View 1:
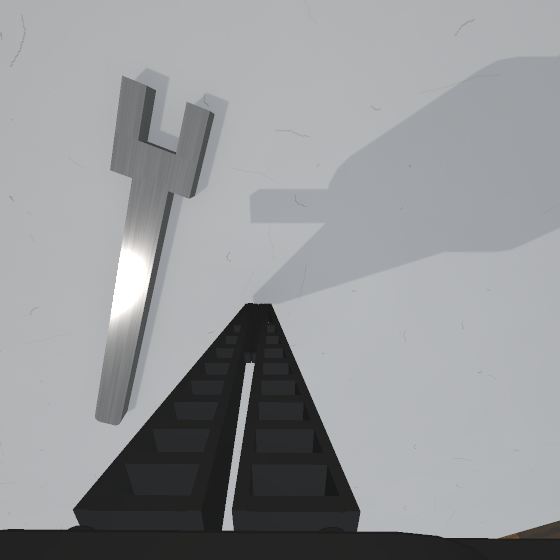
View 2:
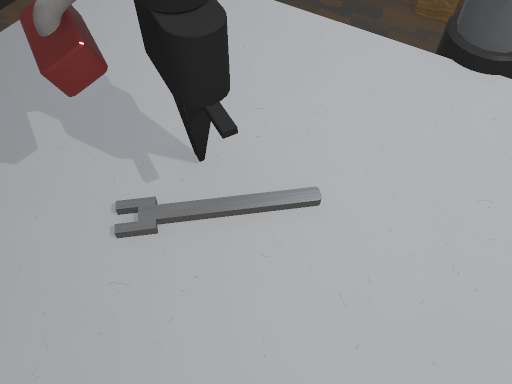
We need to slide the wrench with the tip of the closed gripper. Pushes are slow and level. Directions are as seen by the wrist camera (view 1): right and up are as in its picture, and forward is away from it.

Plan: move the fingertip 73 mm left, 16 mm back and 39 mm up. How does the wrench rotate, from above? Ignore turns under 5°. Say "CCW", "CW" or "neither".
CCW
